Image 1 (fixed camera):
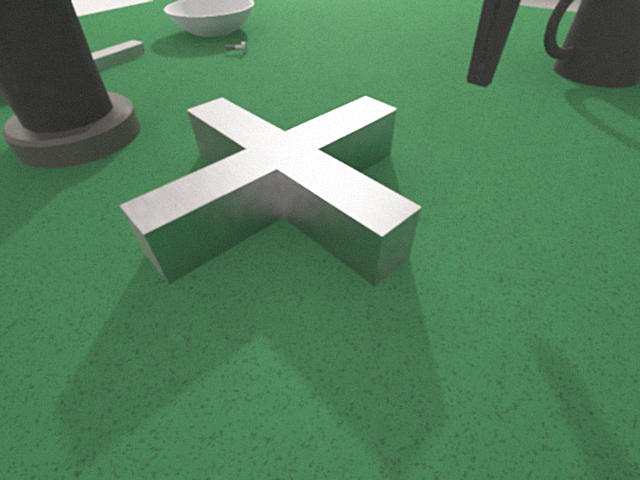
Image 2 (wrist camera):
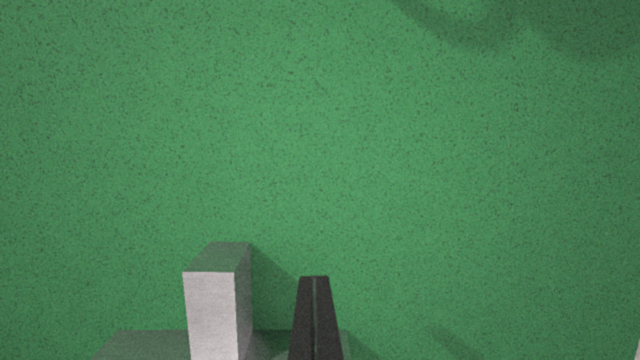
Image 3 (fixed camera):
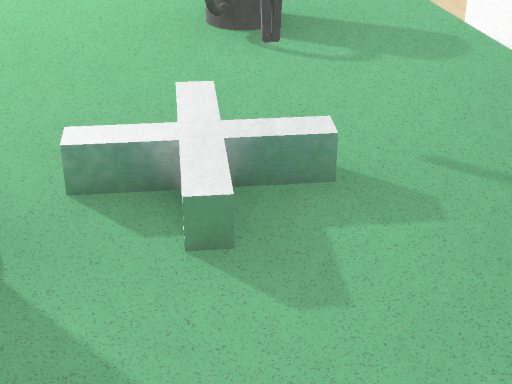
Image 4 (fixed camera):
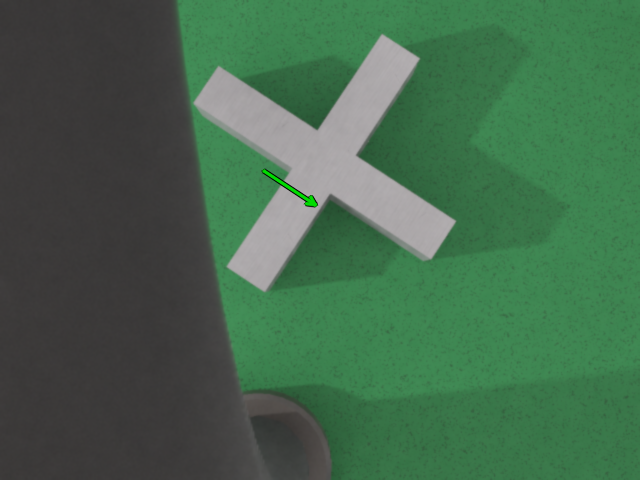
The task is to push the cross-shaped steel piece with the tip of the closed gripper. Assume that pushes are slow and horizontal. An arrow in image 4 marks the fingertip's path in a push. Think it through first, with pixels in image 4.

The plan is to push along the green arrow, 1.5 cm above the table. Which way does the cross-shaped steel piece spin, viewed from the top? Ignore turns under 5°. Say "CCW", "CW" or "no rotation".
Center of mass: (323, 166)
Path: (263, 170) to (315, 204)
Looking along the push, its line passes 2.3 cm right of the center of mass.
Pushing on the right turns it counterclockwise.
Answer: CCW
